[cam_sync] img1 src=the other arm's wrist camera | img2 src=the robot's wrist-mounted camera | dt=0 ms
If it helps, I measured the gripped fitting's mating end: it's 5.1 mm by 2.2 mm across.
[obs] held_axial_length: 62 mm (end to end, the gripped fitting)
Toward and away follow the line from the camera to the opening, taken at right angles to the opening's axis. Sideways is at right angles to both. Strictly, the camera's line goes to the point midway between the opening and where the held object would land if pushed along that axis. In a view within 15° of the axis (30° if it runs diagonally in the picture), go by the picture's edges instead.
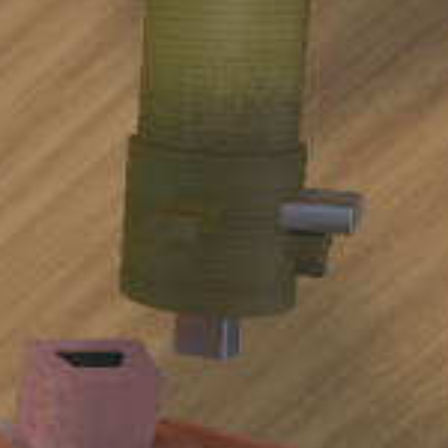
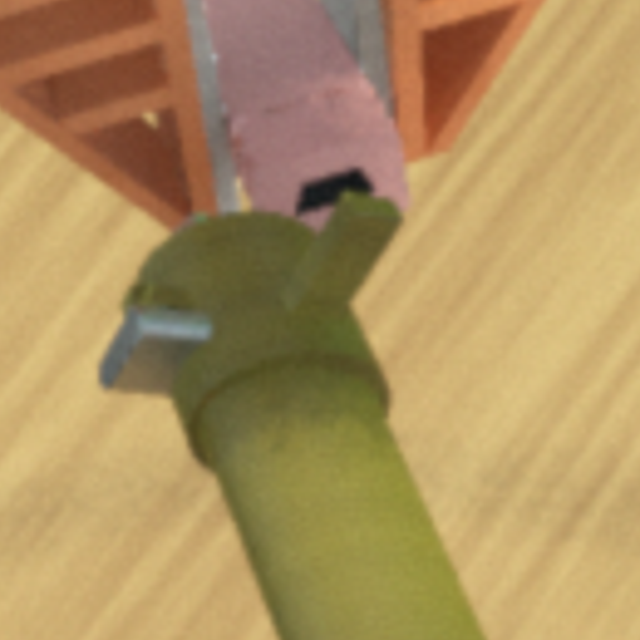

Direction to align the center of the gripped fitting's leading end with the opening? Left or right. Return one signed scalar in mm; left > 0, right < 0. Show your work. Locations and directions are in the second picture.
Tip at [209, 228], opening at [333, 190]
Gap along the axis ≈ 0.7 mm
Pushed straight in, it lands at [206, 222]
Its miss has a component of 128.0 px left
Scale that way ≈ 16.13 px/mm
Offset = 128.0 / 16.13 = 7.9 mm
Answer: -7.9
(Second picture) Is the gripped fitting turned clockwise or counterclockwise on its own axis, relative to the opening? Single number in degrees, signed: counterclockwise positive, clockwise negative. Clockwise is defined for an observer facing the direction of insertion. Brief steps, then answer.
Across its tip, its midline runs from [175, 223] to [243, 232]
Matched to the opening, that would run from [171, 239] to [247, 216]
So it's rolled about 33° clockwise
Answer: -33
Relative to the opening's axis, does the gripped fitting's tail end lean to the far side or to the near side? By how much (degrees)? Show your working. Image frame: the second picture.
If it were straight, the gripped fitting would be seen about 35° from end-on
It's seen about 47° from end-on
Its tail end leans 47 - 35 = 12° to the far side, so its tip points to the near side
Answer: Far side, 12°
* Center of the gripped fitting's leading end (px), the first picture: [200, 353]
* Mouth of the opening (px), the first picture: [92, 358]
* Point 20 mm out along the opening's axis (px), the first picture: [129, 119]
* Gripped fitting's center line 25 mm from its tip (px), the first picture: [224, 30]
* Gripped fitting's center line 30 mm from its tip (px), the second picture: [363, 595]
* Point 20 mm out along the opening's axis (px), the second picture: [429, 371]
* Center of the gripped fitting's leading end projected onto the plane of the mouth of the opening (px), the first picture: [199, 361]
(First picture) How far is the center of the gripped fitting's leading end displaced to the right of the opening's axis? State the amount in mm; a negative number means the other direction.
+7.7
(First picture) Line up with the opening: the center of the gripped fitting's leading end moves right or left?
Left
